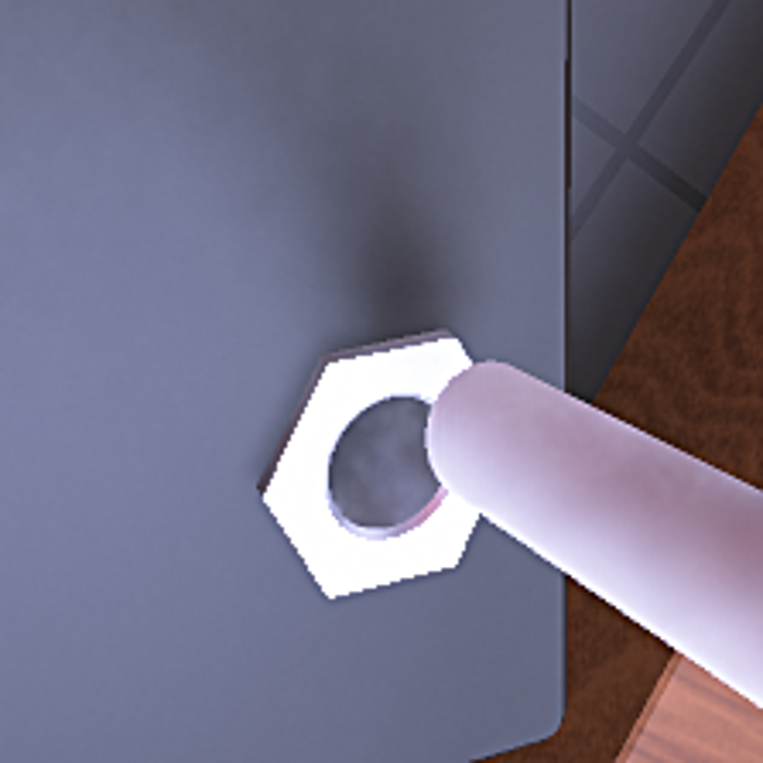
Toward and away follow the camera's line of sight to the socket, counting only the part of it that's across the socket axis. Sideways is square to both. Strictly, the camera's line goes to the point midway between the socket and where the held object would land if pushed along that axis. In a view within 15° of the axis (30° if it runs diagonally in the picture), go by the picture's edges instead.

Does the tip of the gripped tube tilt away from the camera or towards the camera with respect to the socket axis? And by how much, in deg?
11° away

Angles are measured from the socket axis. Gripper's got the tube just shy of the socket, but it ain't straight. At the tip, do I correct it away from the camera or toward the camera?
Toward

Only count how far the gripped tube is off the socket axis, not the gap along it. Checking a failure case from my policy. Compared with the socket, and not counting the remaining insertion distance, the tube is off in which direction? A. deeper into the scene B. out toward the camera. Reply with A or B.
B
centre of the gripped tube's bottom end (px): (486, 431)
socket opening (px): (393, 466)
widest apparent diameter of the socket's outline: 142 px
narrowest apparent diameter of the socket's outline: 112 px
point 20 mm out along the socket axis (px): (499, 600)
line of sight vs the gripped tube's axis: 27°
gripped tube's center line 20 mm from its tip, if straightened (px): (611, 568)
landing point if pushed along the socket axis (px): (438, 377)
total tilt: 13°
